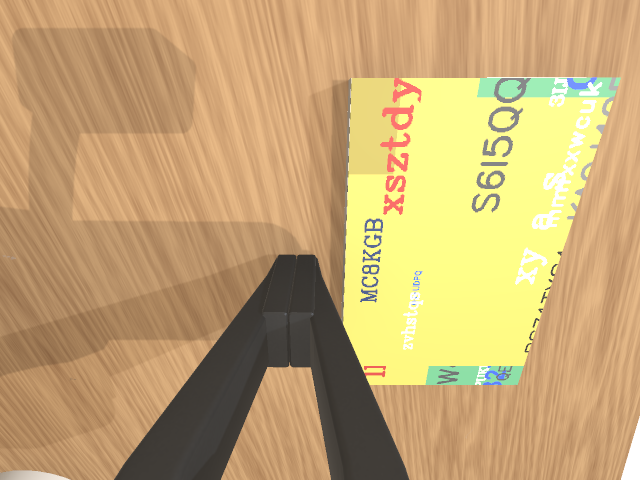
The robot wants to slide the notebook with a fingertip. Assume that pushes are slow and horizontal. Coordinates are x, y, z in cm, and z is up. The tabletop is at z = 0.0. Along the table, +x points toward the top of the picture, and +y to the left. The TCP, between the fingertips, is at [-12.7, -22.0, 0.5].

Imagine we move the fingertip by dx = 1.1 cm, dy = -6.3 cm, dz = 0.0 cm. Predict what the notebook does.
It slides along with almost no turn.
